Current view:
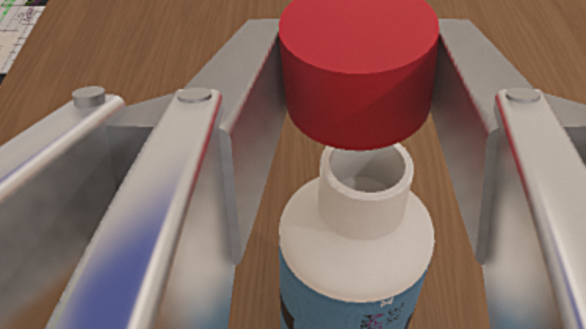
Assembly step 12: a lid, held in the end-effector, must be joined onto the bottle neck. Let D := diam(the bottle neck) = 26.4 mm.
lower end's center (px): [358, 98]
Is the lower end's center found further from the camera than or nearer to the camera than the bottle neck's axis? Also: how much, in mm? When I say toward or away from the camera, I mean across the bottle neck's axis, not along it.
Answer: 17 mm nearer
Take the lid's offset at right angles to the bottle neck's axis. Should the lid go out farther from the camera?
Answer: Yes
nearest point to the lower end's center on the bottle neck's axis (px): [382, 56]
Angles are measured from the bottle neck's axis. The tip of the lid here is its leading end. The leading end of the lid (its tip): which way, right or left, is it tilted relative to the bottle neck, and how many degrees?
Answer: Right, 5.0°
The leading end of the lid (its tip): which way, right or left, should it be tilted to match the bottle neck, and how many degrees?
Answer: Left, 5.0°
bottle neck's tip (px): [367, 163]
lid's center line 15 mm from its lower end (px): [358, 43]
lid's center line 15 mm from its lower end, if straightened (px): [365, 42]
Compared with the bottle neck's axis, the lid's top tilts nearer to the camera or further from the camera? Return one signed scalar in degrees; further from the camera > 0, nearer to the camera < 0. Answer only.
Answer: -1.9
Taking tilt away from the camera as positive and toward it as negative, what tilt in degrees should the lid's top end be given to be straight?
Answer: +1.9°
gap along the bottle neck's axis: 38 mm
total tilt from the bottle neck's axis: 5.3°
